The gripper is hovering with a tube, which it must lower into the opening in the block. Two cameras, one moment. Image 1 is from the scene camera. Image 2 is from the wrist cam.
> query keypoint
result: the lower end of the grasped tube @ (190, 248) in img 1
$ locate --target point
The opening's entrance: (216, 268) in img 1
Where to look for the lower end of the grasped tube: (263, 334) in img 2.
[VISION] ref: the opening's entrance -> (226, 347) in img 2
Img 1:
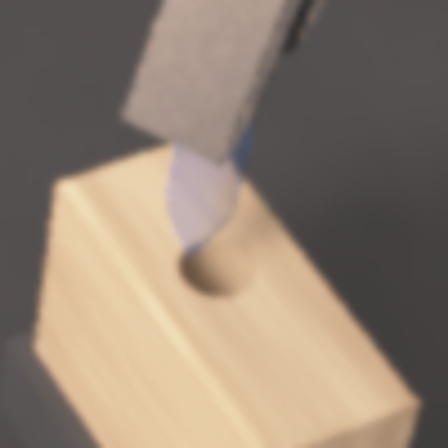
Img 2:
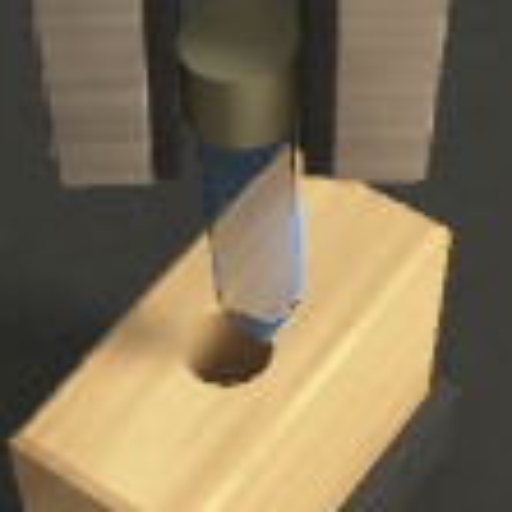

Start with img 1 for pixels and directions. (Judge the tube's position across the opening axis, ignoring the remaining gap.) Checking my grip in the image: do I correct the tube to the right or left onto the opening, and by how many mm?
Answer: Right, 3.8 mm

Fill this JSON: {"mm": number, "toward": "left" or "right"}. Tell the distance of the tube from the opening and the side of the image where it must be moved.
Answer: {"mm": 3.8, "toward": "right"}

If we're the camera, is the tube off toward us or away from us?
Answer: toward us

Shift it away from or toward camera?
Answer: Away

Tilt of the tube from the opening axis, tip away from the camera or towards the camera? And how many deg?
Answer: Towards, 3°
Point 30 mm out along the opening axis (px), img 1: (246, 108)
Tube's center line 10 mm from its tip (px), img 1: (202, 193)
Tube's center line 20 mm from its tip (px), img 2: (252, 214)
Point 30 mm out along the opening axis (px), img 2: (221, 168)
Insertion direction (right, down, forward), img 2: [0.00, 0.54, 0.84]
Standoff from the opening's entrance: 6.2 mm
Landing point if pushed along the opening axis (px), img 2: (263, 368)
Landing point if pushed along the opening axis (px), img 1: (185, 280)
